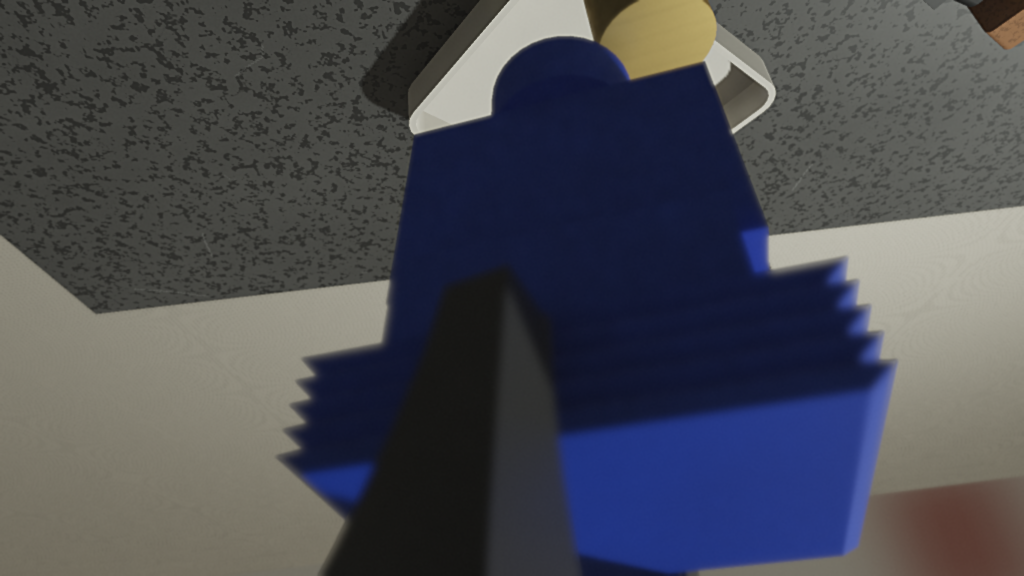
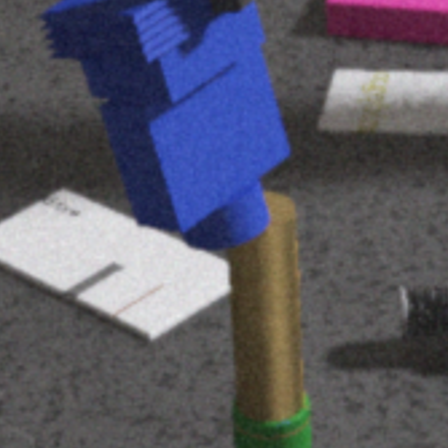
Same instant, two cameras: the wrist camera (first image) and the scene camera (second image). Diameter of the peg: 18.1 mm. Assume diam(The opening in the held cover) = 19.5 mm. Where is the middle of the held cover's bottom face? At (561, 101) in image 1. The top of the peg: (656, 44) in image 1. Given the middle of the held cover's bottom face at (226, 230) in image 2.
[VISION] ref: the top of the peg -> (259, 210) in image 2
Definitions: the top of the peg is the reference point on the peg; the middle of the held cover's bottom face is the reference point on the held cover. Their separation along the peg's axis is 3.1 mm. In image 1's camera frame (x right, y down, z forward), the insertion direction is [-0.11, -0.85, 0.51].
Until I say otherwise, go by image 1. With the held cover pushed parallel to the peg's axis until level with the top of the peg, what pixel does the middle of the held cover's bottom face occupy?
(558, 87)
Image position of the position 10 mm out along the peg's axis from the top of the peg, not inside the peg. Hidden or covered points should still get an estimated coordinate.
(671, 91)
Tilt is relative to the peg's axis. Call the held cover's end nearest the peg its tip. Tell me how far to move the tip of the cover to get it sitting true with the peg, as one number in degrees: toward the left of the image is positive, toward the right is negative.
2°
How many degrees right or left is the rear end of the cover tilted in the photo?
2° left.
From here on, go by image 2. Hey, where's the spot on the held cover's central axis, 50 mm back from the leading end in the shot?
(171, 46)
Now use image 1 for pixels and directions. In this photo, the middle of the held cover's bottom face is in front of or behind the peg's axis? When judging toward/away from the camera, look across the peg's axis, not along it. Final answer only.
behind
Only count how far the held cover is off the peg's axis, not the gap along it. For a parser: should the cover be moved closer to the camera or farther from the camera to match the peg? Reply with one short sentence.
It should be moved closer to the camera.
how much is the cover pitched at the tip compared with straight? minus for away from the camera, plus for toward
-13°
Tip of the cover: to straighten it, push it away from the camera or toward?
Toward
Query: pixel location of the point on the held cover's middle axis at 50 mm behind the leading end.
(584, 354)
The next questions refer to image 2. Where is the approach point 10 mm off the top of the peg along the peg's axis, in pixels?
(257, 175)
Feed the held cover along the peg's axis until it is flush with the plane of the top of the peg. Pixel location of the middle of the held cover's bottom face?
(227, 240)
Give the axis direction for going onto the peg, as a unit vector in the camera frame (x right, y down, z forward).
[0.08, 0.84, 0.54]
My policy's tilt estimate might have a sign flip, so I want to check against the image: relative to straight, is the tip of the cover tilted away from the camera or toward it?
The tip is tilted toward the camera.
